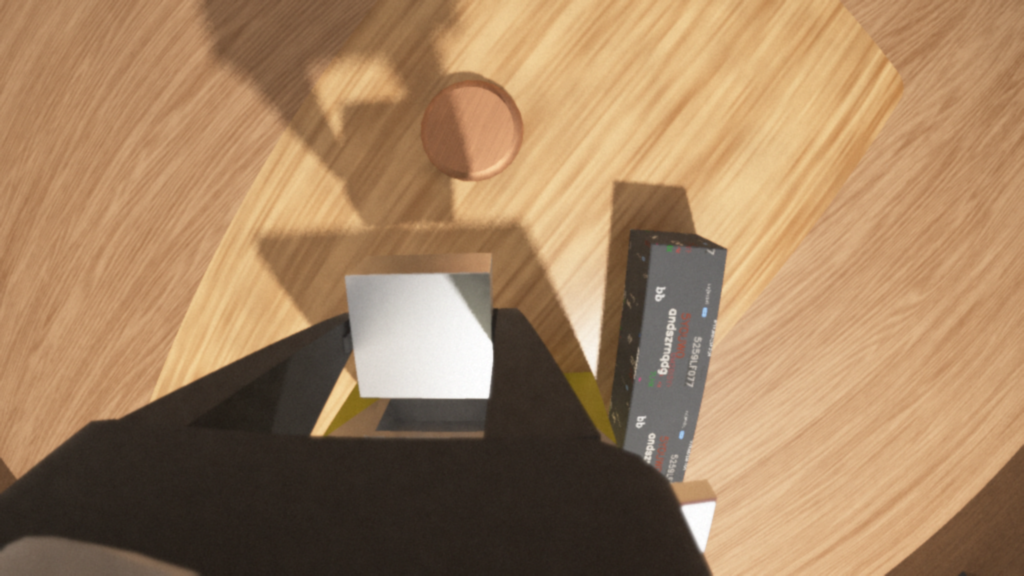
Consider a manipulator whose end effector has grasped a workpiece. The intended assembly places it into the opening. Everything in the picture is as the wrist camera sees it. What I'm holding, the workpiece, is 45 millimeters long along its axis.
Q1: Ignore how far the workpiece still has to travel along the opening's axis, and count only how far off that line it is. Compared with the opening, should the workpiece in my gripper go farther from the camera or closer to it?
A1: It should go farther from the camera.
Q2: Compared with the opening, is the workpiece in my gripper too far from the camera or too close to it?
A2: It's too close to the camera.
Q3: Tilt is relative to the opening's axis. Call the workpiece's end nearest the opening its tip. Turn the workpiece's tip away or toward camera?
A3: toward
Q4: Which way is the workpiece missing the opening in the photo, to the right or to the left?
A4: It's missing it to the left.
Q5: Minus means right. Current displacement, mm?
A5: 1.8 mm
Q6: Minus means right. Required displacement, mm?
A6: -1.8 mm
